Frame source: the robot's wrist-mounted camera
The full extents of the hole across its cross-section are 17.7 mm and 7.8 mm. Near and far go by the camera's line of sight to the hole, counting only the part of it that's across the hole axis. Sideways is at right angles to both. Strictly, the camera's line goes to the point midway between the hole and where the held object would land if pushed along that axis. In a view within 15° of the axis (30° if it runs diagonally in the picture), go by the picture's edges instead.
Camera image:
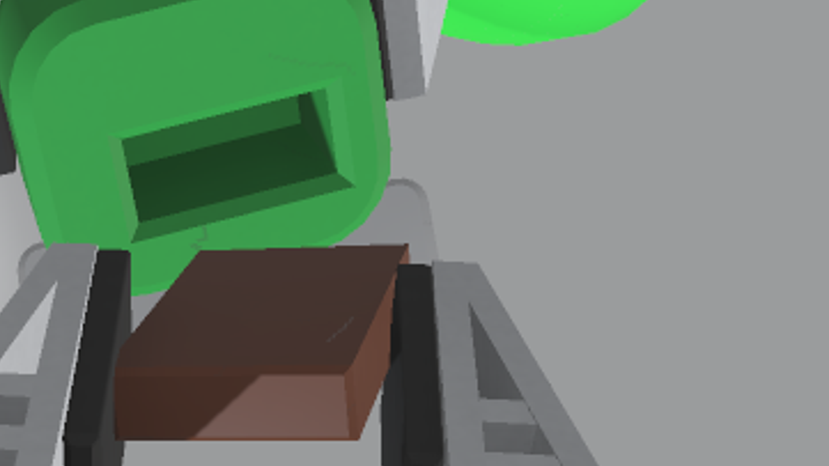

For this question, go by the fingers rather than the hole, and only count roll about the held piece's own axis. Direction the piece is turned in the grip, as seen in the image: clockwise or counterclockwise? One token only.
counterclockwise
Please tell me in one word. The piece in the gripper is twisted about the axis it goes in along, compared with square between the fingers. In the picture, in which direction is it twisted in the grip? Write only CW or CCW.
CCW
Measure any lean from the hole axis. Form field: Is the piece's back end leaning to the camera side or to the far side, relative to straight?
The back end leans 19° to the camera side.
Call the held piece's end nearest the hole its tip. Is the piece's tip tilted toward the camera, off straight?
No.
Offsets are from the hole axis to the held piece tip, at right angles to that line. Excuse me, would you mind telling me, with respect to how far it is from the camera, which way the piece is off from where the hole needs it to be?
Too near the camera
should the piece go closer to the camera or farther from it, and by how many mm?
farther from the camera, 3 mm
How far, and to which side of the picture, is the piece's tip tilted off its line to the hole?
20° to the right
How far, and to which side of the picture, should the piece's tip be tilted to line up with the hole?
20° to the left
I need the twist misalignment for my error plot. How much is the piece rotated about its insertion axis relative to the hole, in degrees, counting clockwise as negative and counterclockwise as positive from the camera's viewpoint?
-3°
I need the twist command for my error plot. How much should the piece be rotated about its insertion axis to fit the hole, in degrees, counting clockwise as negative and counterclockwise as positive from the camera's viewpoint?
3°
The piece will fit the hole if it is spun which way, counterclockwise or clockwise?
counterclockwise
